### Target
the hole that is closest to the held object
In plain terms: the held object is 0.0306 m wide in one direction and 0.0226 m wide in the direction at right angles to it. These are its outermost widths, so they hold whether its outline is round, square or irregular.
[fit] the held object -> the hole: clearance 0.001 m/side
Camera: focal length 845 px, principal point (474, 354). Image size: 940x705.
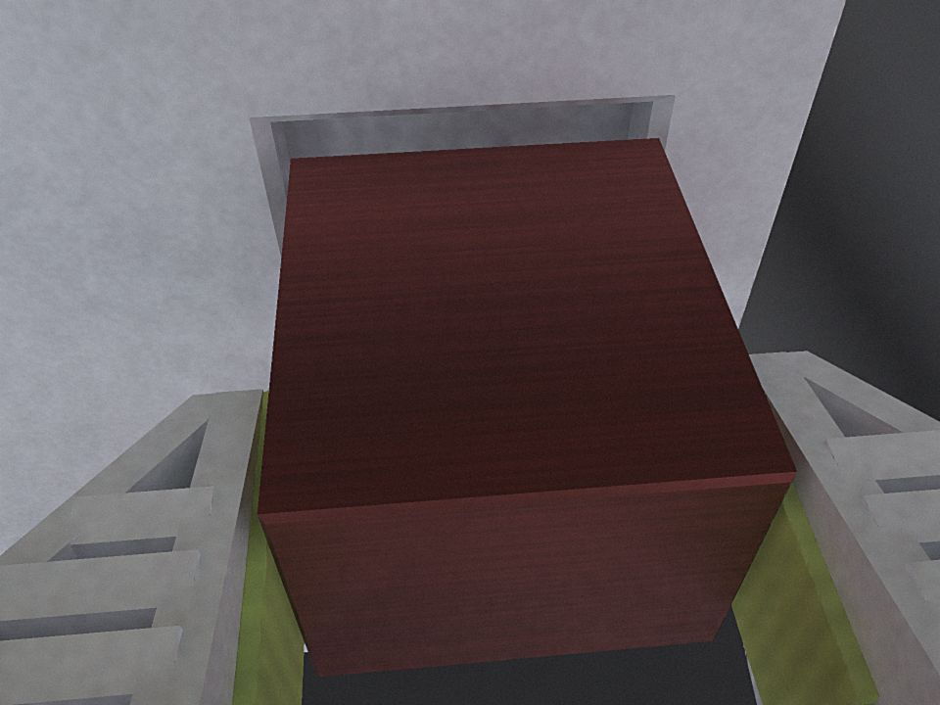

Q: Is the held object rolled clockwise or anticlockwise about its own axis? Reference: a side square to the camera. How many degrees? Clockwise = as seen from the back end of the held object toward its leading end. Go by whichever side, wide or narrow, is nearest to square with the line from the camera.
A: clockwise, 6 degrees
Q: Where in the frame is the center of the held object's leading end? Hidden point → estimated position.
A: (477, 248)
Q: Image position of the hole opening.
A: (467, 234)
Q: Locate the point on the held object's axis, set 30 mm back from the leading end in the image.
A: (516, 533)
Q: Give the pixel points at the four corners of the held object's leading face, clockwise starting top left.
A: (296, 159), (652, 139), (620, 320), (331, 339)
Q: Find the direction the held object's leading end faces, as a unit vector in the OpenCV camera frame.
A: [-0.09, -0.74, 0.67]
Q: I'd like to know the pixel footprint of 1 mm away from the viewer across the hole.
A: 8.2
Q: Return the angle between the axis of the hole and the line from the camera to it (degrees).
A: 40 degrees
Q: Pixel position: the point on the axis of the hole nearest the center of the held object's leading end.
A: (469, 249)
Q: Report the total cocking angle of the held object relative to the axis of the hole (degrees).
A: 0 degrees
